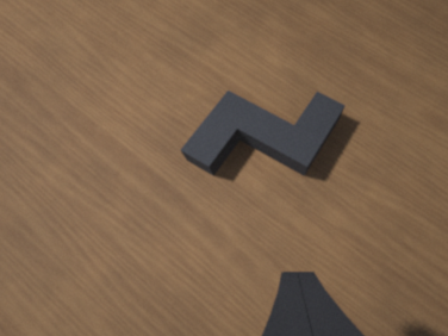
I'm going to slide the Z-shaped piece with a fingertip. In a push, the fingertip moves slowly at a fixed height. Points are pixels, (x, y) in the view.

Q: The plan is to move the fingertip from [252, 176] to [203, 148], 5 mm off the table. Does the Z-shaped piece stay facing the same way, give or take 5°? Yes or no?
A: No
